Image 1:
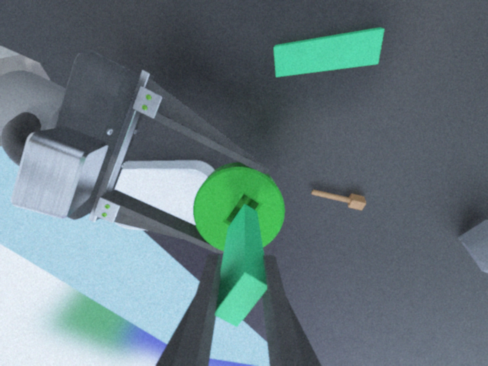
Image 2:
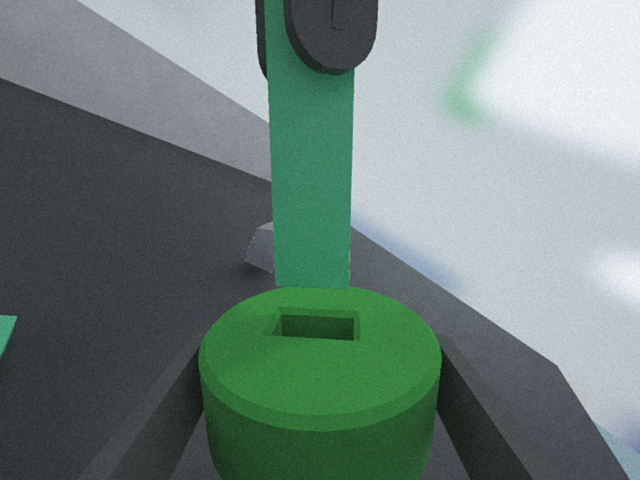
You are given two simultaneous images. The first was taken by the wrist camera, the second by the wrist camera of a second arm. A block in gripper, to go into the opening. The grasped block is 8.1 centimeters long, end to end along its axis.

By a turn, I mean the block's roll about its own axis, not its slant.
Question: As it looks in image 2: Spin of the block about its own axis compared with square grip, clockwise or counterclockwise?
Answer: clockwise

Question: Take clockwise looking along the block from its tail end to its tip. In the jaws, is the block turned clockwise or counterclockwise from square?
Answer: clockwise

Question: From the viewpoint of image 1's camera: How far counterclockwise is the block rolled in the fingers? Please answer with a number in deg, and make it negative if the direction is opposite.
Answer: -32
